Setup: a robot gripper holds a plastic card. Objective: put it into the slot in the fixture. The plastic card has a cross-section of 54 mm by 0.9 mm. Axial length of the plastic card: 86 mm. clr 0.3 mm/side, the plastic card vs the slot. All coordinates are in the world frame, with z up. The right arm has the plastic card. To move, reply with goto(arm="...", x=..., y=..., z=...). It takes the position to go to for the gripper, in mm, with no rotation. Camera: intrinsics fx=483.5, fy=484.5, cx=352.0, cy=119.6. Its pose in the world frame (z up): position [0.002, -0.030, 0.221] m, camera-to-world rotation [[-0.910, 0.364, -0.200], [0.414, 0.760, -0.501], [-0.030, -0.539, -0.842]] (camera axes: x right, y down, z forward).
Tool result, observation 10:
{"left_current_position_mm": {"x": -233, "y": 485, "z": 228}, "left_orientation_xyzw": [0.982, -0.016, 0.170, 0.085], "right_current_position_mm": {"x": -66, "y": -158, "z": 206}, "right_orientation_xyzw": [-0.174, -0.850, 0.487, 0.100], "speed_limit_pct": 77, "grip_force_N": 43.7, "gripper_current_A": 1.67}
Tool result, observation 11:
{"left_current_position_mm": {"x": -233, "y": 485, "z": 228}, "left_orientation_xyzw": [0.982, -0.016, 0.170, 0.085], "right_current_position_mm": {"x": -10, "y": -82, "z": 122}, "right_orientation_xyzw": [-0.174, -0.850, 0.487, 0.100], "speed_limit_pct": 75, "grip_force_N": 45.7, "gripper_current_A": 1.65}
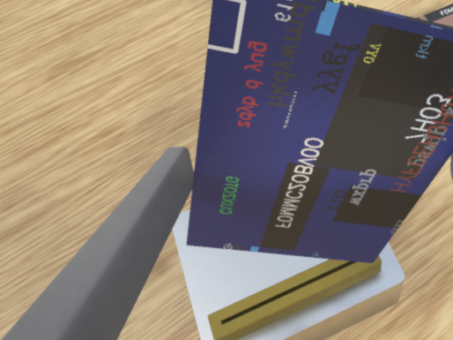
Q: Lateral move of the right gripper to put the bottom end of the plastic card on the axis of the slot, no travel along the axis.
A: goto(arm="right", x=-9, y=-81, z=122)

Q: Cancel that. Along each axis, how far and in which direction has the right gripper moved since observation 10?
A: {"x": 56, "y": 76, "z": -84}

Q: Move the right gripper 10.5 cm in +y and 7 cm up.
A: goto(arm="right", x=-10, y=23, z=192)
